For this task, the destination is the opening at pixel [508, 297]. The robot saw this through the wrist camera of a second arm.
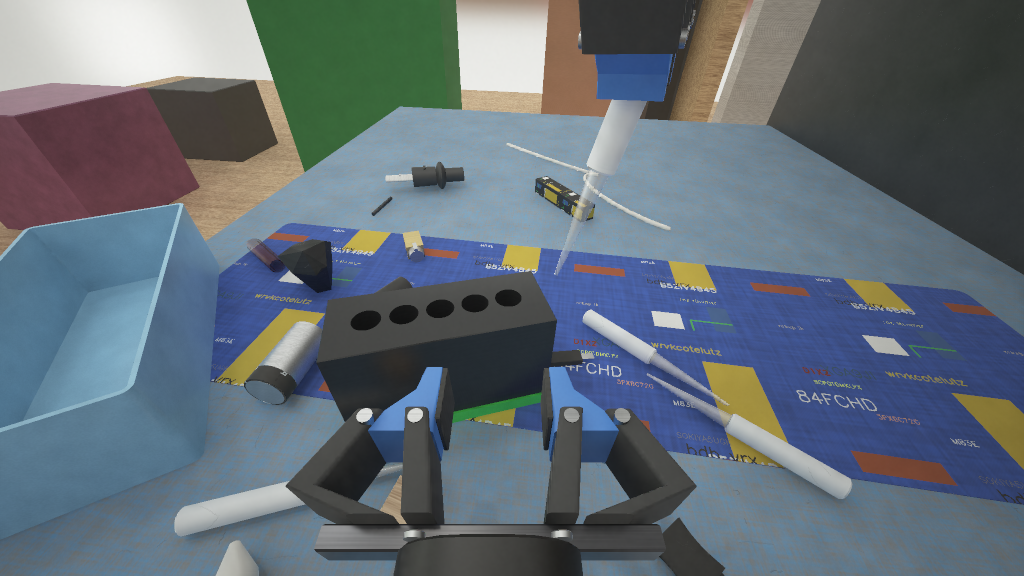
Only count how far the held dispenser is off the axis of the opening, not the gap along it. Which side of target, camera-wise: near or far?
Near.
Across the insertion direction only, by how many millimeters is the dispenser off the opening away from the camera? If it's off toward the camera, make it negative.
-9.5 mm
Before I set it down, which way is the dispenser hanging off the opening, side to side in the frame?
Right
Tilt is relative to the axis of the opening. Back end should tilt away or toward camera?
toward
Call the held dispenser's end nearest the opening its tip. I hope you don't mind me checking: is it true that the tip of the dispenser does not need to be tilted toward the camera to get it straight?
Yes
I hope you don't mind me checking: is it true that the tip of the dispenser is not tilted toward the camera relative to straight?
No
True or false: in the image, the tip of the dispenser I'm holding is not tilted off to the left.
False
